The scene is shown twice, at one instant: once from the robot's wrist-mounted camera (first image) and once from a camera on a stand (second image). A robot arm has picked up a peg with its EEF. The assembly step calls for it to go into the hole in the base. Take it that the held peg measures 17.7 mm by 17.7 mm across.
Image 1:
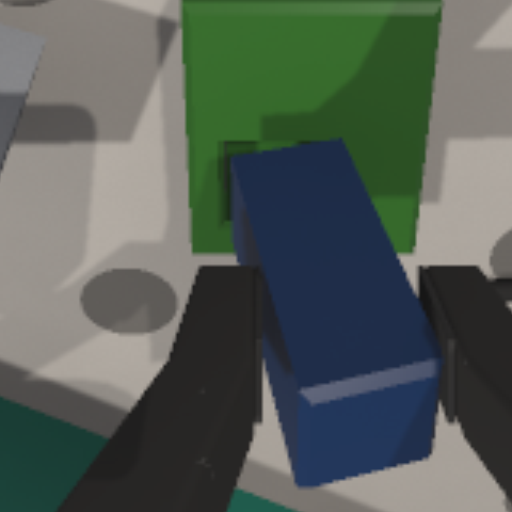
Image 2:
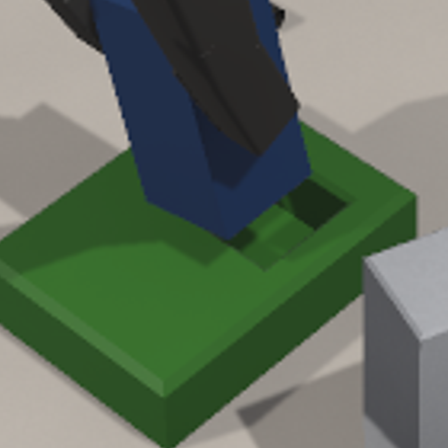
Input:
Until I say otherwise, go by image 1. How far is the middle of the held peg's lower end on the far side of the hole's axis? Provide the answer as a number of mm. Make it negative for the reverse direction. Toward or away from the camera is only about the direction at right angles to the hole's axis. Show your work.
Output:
Image 1: tip at (284, 185), hole at (278, 186)
Image 2: tip at (230, 194), hole at (263, 202)
Let g be the gap along the axis, d the offset away from image 1's camera, and s the offset to the right in image 1
s ≈ 1.1 mm
In image 1 it looks -0.1 mm out along the axis: 0.71 g + 0.7 d = -0.1
In image 2 it looks -4.8 mm across the axis (right is positive): 0.68 d - 0.73 s = -4.8
Solving: g = 5.7 mm, d = -5.9 mm
So: -5.9
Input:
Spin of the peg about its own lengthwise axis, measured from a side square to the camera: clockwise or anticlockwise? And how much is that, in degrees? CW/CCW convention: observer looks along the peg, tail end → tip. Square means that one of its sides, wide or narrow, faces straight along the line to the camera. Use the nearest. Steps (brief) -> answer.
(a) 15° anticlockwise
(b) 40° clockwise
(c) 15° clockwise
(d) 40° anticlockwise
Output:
Across its tip, its midline runs from (237, 193) to (330, 177)
Square to the camera, that would run from (239, 202) to (329, 167)
So it's rolled about 15° clockwise
So: c
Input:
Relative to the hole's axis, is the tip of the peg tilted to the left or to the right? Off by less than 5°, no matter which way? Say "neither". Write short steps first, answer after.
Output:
Tip at (284, 185)
30 mm back along its center line: (345, 355)
If it were straight, that would be at (292, 363)
The difference has a component of 53.4 px to the right
At about 7.83 px/mm, that's 53.4 / 7.83 = 6.8 mm
Its tail end leans asin(6.8 / 30) = 13° that way, so its tip points to the left
So: Left
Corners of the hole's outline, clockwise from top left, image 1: (223, 144), (333, 144), (329, 224), (225, 224)
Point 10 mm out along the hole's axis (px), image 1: (279, 234)
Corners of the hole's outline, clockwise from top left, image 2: (178, 205), (262, 142), (348, 199), (265, 264)
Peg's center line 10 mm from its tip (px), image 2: (216, 140)
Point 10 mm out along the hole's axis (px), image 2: (261, 154)
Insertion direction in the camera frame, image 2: [0.02, 0.78, 0.63]
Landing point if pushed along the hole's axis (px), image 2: (232, 220)
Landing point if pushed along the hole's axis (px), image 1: (283, 159)
